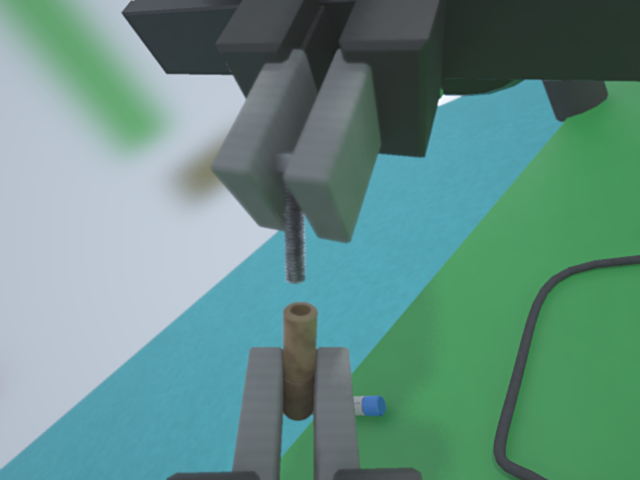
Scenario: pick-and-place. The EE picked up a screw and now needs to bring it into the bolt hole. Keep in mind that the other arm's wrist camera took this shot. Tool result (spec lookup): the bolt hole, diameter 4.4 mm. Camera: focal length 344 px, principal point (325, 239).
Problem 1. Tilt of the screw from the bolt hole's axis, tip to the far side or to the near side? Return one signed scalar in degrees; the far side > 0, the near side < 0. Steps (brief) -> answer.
If it were straight, the screw would be seen about 62° from end-on
It's seen about 64° from end-on
Its rear end leans 64 - 62 = 2° to the far side, so its tip points to the near side
Final answer: -2

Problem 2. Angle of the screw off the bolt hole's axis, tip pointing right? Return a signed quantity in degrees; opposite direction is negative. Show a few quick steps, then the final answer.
Tip at (295, 279)
10 mm back along its center line: (294, 231)
If it were straight, that would be at (296, 232)
The difference has a component of 1.5 px left
At about 5.36 px/mm, that's 1.5 / 5.36 = 0.3 mm
Its rear end leans asin(0.3 / 10) = 2° that way, so its tip points right
Final answer: +2

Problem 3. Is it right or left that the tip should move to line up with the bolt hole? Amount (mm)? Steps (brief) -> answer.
Tip at (295, 279), bolt hole at (300, 309)
Gap along the axis ≈ 7.3 mm
Pushed straight in, it lands at (294, 311)
Its miss has a component of 5.6 px left
Scale that way ≈ 4.86 px/mm
Offset = 5.6 / 4.86 = 1.2 mm
Final answer: 1.2 mm right
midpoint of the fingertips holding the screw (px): (285, 209)
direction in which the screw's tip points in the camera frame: [-0.02, 0.94, 0.34]
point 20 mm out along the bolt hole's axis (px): (302, 217)
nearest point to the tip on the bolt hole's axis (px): (301, 278)
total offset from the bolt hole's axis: 1.3 mm
